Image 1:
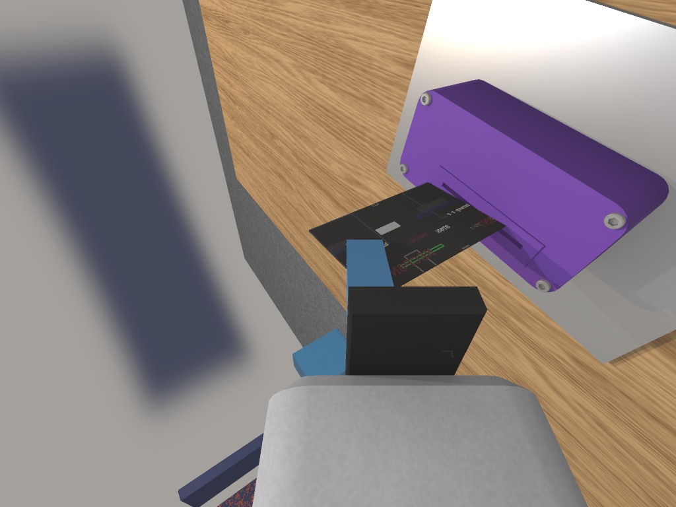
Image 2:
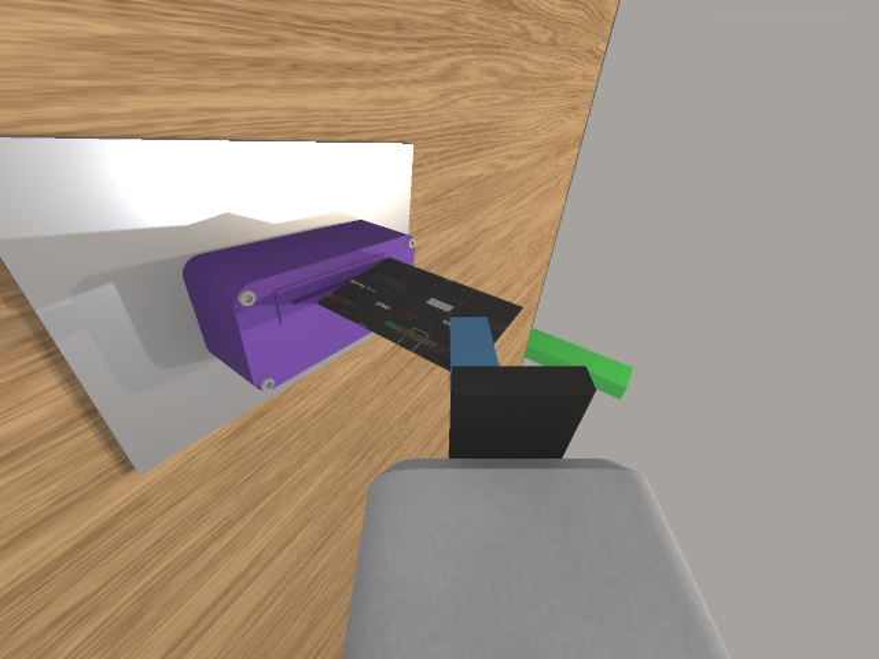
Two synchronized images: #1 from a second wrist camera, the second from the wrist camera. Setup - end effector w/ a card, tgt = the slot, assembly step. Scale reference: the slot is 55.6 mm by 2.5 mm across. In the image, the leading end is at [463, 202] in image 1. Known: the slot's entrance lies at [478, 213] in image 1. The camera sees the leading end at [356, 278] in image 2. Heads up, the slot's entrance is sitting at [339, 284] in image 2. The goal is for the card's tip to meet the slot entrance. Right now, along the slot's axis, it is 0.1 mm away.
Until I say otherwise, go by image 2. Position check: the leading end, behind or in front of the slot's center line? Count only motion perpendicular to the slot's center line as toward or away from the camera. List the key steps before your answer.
Image 2: leading end at [356, 278], slot at [339, 284]
Image 1: leading end at [463, 202], slot at [478, 213]
Let g be the gap along the axis, d the offset away from image 2's camera, and s the offset downward in image 2
s ≈ -6.8 mm
In image 2 it looks 6.1 mm out along the axis: 0.73 g + 0.68 d + 0.02 s = 6.1
In image 1 it looks -9.9 mm across the axis (down is positive): -0.99 d + 0.16 s = -9.9
Solving: g = 0.3 mm, d = 8.9 mm
So: Behind

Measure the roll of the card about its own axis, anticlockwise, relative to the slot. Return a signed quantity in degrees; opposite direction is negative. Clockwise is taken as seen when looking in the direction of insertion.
11

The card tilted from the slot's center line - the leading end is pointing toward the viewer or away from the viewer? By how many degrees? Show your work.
If it were straight, the card would be seen about 49° from end-on
It's seen about 49° from end-on
Its back end leans 49 - 49 = 0°
So: 0 degrees

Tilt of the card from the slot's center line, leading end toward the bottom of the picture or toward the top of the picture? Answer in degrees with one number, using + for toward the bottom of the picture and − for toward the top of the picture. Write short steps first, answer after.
Leading end at [356, 278]
50 mm back along its center line: [430, 310]
If it were straight, that would be at [430, 310]
The difference has a component of 0.0 px toward the top of the picture
At about 2.08 px/mm, that's 0.0 / 2.08 = 0.0 mm
Its back end leans asin(0.0 / 50) = 0° that way
So: 0
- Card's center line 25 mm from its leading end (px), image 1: [432, 216]
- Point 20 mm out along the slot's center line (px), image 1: [454, 226]
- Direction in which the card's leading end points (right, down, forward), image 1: [0.82, -0.38, 0.42]
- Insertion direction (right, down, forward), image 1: [0.82, -0.38, 0.42]
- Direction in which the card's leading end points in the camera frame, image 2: [-0.82, -0.38, 0.42]
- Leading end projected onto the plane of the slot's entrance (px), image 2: [355, 277]
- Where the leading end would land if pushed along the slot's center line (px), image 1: [463, 202]
